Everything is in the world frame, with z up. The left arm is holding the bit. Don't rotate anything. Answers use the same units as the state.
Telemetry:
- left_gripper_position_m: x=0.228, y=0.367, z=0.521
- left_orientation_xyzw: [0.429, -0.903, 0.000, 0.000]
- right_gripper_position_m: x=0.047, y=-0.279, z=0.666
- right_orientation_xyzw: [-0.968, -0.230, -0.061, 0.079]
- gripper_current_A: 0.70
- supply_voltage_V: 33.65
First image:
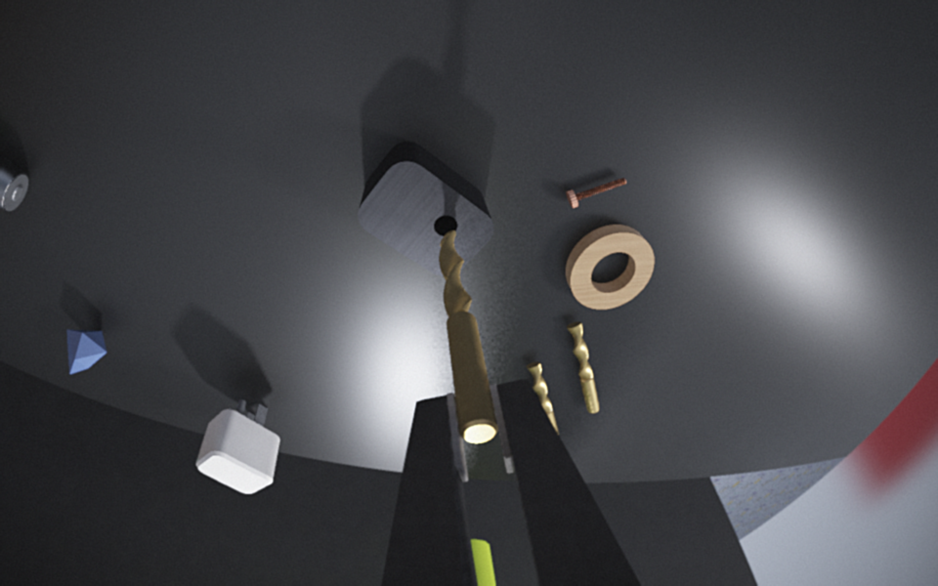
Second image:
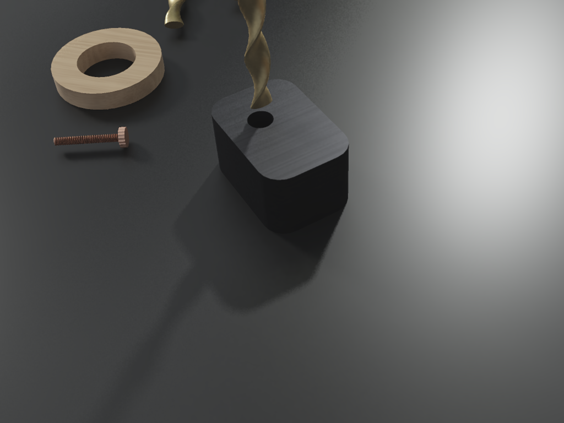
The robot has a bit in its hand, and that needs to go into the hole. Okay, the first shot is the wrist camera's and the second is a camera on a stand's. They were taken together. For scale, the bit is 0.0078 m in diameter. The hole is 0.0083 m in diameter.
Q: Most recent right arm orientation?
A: [-0.968, -0.230, -0.061, 0.079]
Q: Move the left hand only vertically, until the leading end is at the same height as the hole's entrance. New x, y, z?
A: x=0.228, y=0.367, z=0.517
